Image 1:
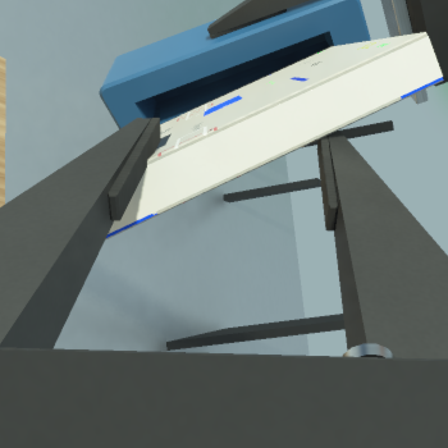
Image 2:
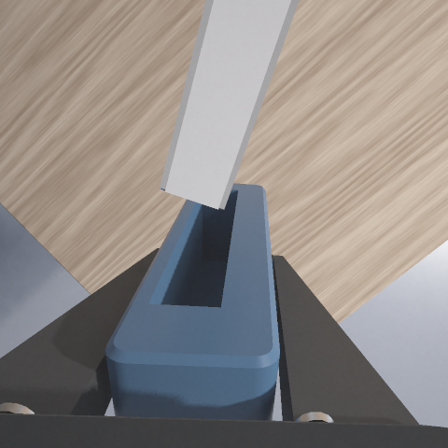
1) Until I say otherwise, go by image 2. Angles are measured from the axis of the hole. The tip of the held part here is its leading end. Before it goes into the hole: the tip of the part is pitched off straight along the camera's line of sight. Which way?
Away from the lens

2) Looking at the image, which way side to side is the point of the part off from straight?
Left

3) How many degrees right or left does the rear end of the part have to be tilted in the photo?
16.0° left.

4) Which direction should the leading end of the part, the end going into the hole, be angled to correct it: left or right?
right
